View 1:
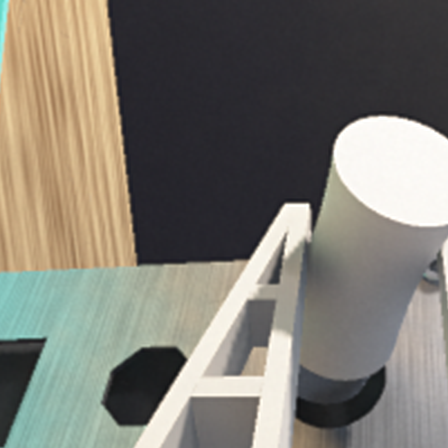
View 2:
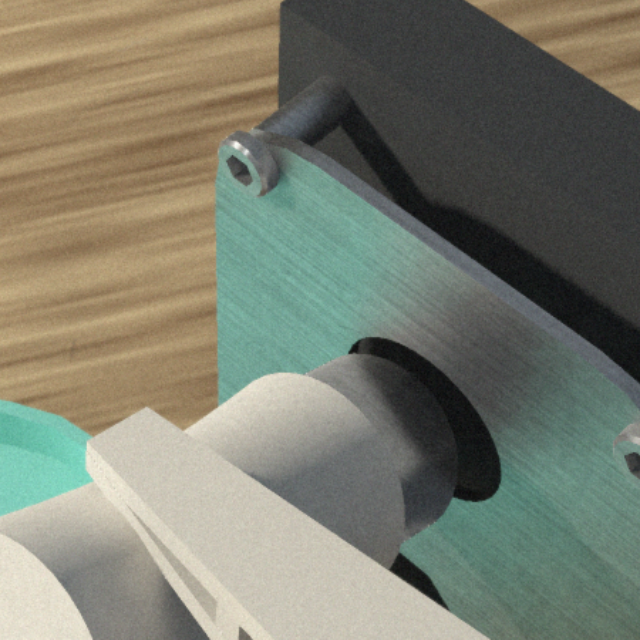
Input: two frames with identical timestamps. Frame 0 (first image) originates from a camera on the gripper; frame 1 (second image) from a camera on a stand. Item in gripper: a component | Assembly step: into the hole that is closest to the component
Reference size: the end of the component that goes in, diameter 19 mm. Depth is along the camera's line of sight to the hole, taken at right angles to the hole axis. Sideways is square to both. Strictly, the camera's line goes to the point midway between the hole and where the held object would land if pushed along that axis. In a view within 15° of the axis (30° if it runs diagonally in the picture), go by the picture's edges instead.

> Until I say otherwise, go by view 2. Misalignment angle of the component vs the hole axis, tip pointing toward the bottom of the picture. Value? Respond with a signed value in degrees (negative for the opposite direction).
8
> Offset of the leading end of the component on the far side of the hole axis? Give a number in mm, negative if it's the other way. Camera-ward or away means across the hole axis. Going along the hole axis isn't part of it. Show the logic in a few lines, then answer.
View 2: tip at (383, 440), hole at (421, 420)
View 1: tip at (320, 358), hole at (332, 377)
Let g be the gap along the axis, d the offset away from view 2's camera, and s the offset downward in view 2
s ≈ -1.0 mm
In view 2 it looks 4.2 mm out along the axis: 0.89 g + 0.46 d = 4.2
In view 1 it looks -1.5 mm across the axis (right is positive): -0.82 d - 0.57 s = -1.5
Solving: g = 3.4 mm, d = 2.5 mm
Answer: 2.5
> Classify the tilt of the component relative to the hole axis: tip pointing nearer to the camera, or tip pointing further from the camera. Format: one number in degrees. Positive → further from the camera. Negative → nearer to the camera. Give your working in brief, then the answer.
If it were straight, the component would be seen about 64° from end-on
It's seen about 44° from end-on
Its back end leans 64 - 44 = 20° nearer to the camera, so its tip points further from the camera
Answer: 20
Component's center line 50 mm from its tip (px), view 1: (405, 171)
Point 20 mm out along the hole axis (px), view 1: (319, 311)
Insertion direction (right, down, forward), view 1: [0.08, 0.79, 0.61]
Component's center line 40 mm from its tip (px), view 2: (103, 600)
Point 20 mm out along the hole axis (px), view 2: (281, 543)
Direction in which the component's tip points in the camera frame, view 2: [0.70, -0.28, 0.66]
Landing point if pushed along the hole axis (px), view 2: (406, 420)
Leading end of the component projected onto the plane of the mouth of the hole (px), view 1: (322, 368)
